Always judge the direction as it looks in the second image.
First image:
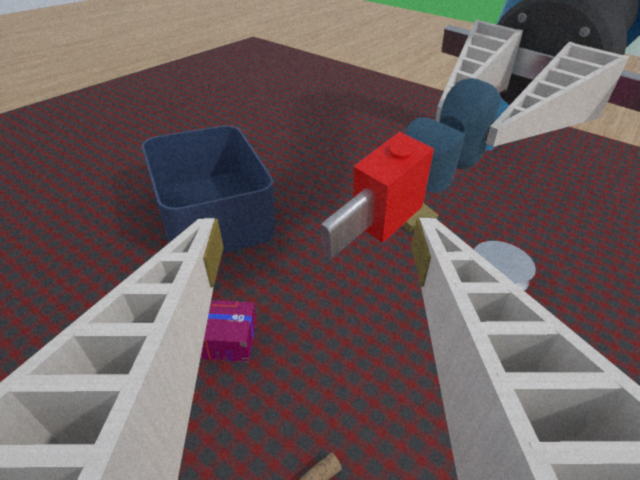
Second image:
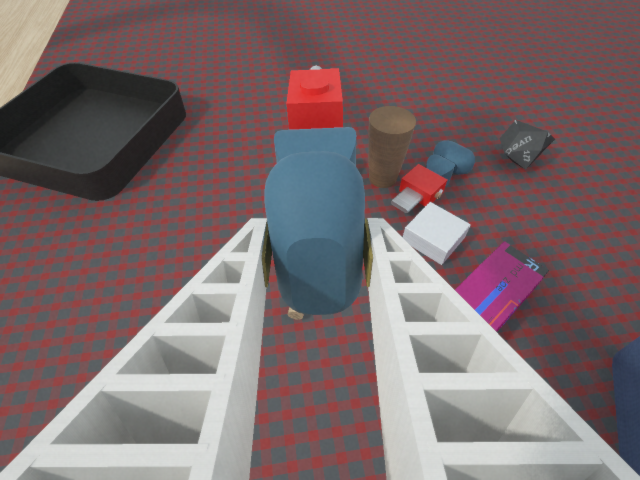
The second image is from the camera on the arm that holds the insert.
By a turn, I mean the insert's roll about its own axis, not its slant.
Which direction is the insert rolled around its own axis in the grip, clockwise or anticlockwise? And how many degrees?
2.6° anticlockwise

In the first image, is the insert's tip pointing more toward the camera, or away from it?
Toward

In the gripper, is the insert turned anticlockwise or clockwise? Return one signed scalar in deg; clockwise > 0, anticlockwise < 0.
-2.6
